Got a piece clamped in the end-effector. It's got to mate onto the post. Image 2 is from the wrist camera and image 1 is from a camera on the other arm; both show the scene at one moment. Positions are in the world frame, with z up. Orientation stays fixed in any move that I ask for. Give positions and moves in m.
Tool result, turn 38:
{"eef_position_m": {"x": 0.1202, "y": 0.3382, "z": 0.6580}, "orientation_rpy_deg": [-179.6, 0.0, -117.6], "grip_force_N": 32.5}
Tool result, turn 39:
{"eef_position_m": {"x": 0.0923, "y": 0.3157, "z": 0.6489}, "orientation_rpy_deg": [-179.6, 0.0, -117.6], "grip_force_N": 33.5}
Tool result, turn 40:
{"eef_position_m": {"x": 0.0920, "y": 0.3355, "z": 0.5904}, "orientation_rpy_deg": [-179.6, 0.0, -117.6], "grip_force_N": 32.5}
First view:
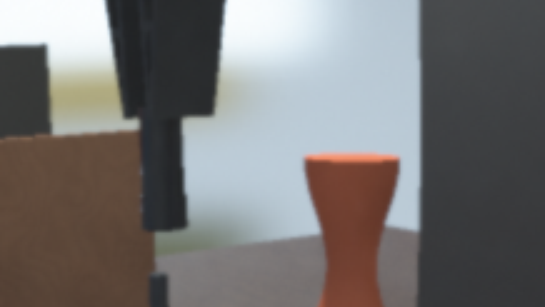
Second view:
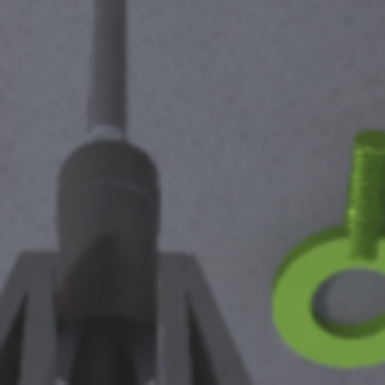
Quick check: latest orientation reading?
[-179.6, 0.0, -117.6]
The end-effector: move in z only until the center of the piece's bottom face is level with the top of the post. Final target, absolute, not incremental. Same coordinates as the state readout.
{"x": 0.0920, "y": 0.3355, "z": 0.5790}
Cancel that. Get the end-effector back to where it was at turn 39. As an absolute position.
{"x": 0.0923, "y": 0.3157, "z": 0.6489}
